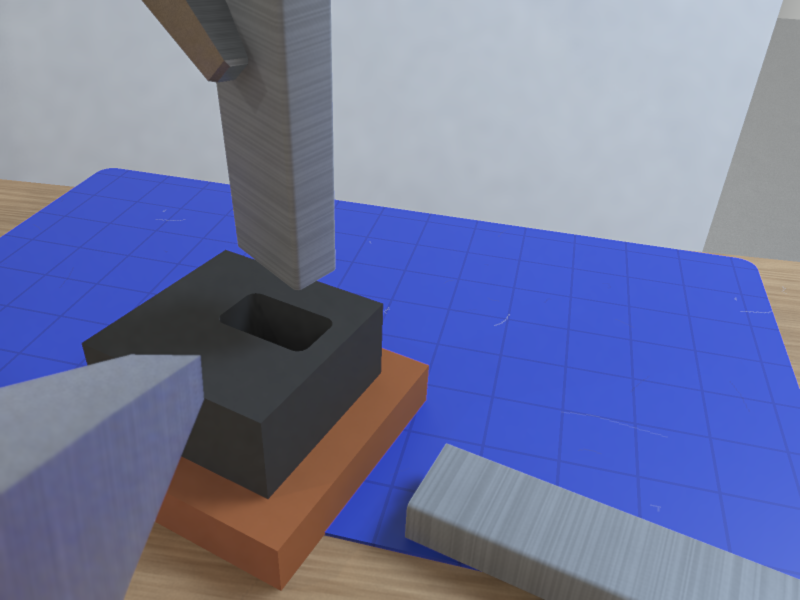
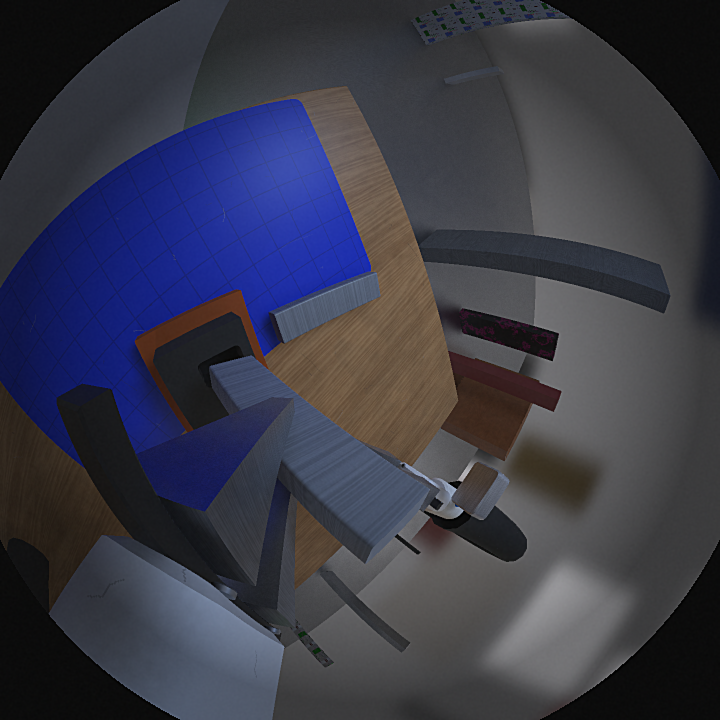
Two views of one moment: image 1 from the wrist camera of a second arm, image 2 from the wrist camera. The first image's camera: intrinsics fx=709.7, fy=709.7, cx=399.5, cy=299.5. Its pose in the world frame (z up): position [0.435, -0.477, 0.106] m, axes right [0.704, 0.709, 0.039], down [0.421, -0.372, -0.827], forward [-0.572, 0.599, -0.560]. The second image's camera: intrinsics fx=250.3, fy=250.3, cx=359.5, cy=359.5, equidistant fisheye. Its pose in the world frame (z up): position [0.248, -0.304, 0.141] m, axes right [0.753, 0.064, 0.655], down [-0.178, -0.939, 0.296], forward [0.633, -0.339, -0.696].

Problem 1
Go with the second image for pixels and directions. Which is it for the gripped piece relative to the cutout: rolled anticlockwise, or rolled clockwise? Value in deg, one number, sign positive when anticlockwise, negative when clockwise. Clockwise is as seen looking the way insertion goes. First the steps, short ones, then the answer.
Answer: Across its tip, its midline runs from (210, 378) to (253, 366)
Matched to the cutout, that would run from (212, 384) to (252, 360)
So it's rolled about 16° clockwise
=> -16
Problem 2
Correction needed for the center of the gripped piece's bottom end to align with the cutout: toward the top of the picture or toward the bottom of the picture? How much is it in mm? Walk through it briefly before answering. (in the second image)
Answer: Tip at (232, 372), cutout at (223, 366)
Gap along the axis ≈ 24.0 mm
Pushed straight in, it lands at (225, 360)
Its miss has a component of 5.2 px toward the top of the picture
Scale that way ≈ 1.32 px/mm
Offset = 5.2 / 1.32 = 3.9 mm
=> 3.9 mm down
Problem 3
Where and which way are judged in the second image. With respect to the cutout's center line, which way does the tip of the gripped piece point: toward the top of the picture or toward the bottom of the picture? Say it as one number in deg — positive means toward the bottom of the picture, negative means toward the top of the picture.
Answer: -6
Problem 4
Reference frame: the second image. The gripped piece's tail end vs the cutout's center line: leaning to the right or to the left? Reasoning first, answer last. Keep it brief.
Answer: Tip at (232, 372)
50 mm back along its center line: (269, 413)
If it were straight, that would be at (258, 408)
The difference has a component of 10.0 px to the right
At about 2.01 px/mm, that's 10.0 / 2.01 = 5.0 mm
Its tail end leans asin(5.0 / 50) = 6° that way, so its tip points to the left
=> Right
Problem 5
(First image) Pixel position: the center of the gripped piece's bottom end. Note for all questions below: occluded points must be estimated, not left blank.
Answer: (286, 256)
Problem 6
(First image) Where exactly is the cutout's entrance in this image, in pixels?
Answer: (275, 320)
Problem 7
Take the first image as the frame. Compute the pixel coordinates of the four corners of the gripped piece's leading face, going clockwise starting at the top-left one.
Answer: (235, 244), (276, 224), (338, 268), (297, 292)
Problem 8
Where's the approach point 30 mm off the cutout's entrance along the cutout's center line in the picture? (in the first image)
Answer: (270, 241)
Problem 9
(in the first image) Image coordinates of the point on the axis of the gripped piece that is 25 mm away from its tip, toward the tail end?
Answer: (280, 188)
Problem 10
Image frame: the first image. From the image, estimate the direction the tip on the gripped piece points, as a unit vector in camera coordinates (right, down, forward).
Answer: [-0.05, 0.74, 0.67]
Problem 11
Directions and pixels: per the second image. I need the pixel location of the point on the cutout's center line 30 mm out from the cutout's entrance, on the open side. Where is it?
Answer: (232, 382)
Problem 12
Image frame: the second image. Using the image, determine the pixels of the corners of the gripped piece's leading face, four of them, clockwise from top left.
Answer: (208, 366), (253, 354), (254, 377), (212, 389)
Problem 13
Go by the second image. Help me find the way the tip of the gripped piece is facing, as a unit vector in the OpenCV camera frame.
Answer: [-0.72, -0.36, 0.59]
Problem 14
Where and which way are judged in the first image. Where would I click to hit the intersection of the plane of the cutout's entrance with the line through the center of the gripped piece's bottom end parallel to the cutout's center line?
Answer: (289, 318)
